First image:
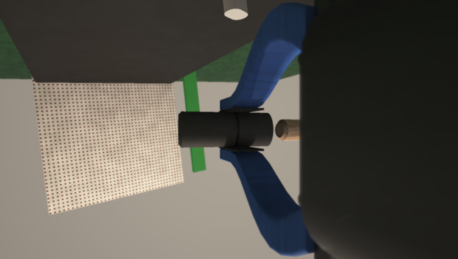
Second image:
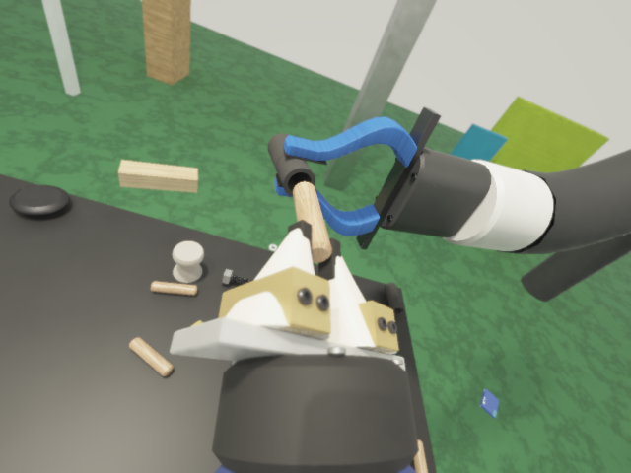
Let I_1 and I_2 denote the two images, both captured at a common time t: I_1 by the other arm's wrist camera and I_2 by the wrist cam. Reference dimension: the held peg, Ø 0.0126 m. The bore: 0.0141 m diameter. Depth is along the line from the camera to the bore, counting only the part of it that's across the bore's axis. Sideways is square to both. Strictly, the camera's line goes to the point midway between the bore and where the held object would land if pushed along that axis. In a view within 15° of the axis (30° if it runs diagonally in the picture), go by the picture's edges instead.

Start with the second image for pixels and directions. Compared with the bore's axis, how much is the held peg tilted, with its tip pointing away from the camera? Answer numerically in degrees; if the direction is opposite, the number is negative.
5.4
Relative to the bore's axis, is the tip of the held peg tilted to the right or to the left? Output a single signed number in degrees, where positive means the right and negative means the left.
7.9
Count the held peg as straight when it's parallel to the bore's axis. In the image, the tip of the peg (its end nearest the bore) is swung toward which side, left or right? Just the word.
right
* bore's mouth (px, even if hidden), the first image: x=266, y=129
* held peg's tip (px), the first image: x=279, y=130
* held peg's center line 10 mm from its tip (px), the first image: x=293, y=129
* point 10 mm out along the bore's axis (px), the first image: x=282, y=129
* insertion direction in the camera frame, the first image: [-0.97, 0.00, -0.23]
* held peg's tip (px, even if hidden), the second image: x=303, y=190
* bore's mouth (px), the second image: x=299, y=183
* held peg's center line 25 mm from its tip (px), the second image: x=309, y=217
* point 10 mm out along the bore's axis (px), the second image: x=304, y=192
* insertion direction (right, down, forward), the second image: [-0.30, -0.66, 0.69]
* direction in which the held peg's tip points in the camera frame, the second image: [-0.15, -0.65, 0.74]
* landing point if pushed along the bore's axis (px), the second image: x=300, y=182
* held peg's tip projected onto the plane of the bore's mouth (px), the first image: x=266, y=130
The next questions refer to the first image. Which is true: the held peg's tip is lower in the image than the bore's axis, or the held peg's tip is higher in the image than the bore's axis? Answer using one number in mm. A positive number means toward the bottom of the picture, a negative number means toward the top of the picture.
0.3
